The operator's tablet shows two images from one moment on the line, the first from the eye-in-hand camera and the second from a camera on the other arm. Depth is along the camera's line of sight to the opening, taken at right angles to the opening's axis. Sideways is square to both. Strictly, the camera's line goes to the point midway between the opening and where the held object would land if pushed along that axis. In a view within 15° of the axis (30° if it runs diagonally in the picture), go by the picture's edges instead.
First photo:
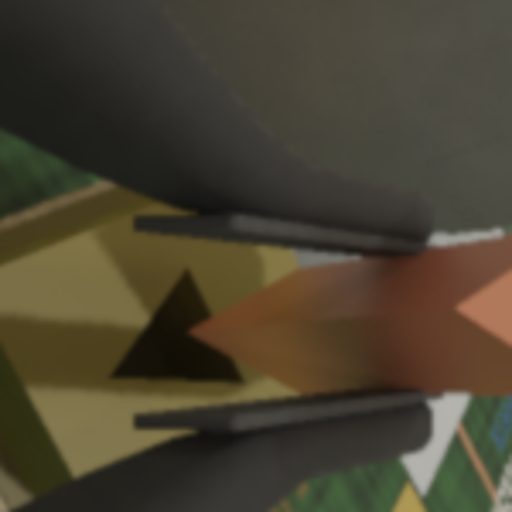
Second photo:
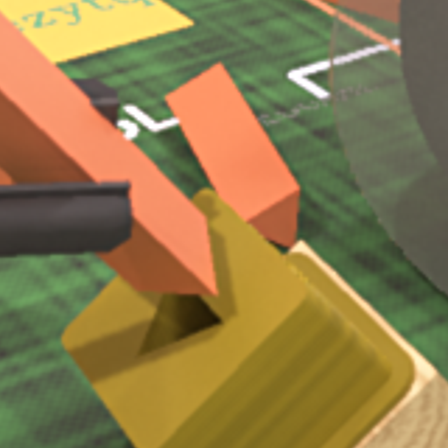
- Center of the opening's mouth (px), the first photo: x=182, y=342
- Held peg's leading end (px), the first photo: x=262, y=331
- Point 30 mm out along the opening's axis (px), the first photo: x=353, y=339
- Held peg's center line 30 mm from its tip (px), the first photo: x=472, y=314
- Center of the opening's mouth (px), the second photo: x=177, y=315
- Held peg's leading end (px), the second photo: x=185, y=267
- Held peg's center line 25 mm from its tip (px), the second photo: x=35, y=124
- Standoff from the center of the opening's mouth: 5.0 mm
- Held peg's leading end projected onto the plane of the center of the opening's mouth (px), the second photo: x=213, y=291
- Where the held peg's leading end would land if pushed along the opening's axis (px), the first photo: x=238, y=332
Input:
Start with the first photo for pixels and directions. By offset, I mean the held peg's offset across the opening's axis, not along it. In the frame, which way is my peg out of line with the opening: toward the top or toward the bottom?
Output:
top
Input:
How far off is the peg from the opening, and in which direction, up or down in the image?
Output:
0.7 mm up
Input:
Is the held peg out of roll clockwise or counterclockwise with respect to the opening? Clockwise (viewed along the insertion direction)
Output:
Clockwise
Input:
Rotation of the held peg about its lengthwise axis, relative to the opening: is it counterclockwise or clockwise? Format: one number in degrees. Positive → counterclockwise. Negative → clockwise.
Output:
-26
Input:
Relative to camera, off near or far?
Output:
Far
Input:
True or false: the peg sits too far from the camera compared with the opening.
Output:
True
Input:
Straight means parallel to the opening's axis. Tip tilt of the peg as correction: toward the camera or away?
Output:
As correction, the tip should be tilted 2° away from the camera.
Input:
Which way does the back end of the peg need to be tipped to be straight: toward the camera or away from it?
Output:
The back end needs to be tipped toward the camera.
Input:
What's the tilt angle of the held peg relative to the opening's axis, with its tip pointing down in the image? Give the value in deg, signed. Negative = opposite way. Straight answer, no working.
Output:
1
